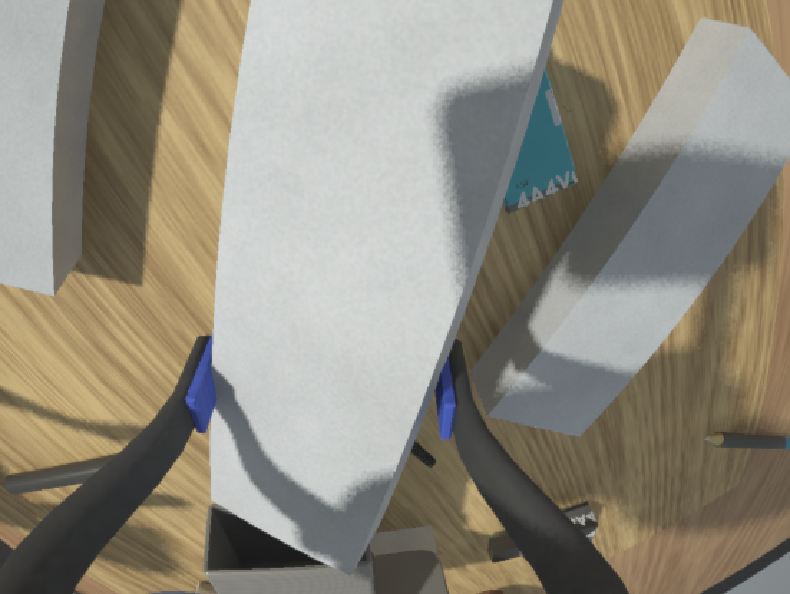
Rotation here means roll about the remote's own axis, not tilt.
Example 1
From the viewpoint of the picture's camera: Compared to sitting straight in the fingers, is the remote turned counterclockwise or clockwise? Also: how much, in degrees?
clockwise, 23°

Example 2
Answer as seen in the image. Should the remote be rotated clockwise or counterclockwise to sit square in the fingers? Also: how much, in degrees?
counterclockwise, 23°

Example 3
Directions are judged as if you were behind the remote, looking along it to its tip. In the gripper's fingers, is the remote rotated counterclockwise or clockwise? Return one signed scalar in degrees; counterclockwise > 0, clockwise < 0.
-23

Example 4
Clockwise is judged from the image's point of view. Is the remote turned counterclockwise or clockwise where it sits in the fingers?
clockwise
